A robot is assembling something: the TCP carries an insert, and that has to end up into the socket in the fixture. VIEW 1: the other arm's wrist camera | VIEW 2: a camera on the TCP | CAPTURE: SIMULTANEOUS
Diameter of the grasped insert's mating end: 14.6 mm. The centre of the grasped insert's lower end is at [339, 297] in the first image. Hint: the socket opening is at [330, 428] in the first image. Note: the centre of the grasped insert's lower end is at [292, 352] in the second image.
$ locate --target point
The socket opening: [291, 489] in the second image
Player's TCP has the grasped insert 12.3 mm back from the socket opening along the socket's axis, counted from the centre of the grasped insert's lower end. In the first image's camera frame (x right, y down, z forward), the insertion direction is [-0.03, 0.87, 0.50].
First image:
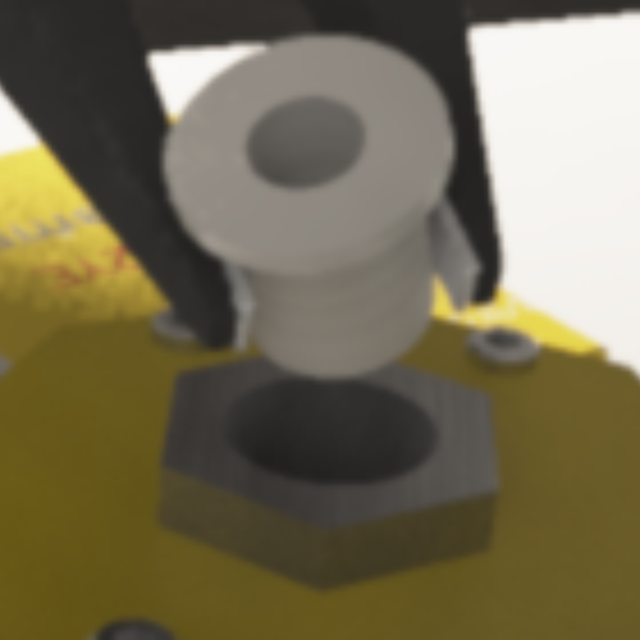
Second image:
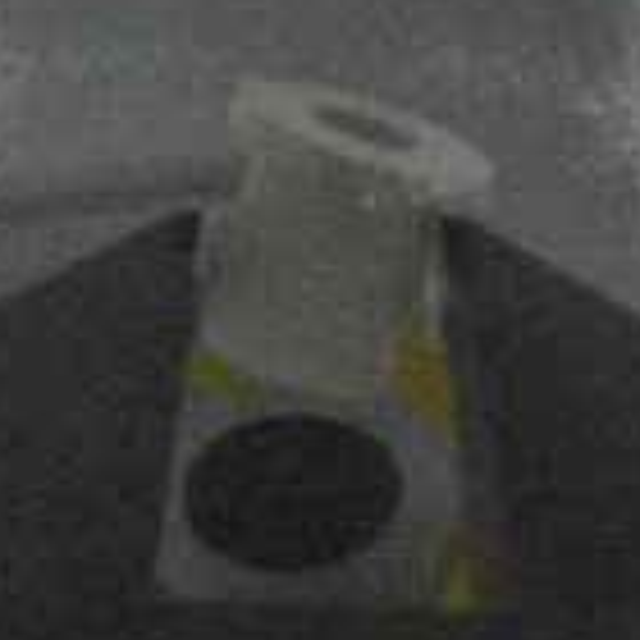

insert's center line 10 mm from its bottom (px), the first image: [321, 213]
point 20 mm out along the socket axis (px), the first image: [349, 195]
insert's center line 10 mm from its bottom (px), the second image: [332, 227]
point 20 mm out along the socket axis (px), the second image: [277, 280]
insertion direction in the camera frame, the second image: [0.04, 0.88, 0.47]
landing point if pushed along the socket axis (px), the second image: [300, 477]
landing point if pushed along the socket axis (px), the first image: [328, 437]
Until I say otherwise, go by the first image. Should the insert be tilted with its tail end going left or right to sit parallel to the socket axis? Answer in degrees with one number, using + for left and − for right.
-10
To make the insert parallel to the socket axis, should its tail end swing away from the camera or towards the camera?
away
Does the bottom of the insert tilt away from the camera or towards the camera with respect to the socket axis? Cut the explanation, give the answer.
away
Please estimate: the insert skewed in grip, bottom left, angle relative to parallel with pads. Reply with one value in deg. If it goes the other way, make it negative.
-16
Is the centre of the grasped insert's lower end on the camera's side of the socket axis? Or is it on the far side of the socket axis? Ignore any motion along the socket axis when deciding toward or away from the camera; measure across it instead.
camera's side
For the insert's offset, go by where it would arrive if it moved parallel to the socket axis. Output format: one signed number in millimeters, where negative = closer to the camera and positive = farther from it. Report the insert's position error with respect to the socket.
-1.5
